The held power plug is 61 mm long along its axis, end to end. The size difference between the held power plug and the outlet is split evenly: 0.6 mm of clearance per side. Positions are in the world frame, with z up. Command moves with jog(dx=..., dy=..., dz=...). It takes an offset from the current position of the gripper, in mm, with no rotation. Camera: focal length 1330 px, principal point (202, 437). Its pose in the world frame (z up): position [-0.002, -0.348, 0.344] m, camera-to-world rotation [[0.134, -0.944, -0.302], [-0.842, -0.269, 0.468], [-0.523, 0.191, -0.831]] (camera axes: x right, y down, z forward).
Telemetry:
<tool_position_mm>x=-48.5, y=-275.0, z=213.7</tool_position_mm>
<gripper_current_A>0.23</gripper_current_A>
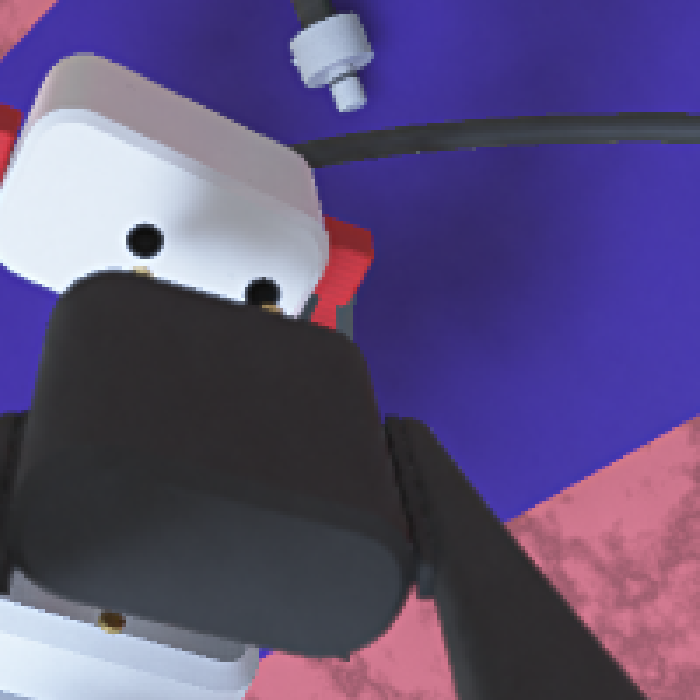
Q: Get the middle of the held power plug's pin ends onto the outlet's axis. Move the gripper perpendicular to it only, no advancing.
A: jog(dx=-0.1, dy=0.1, dz=0.0)
